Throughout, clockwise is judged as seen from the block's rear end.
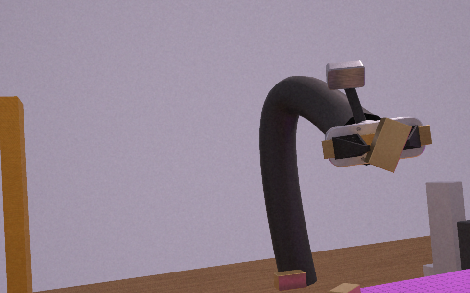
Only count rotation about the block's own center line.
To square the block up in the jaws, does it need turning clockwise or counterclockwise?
Clockwise
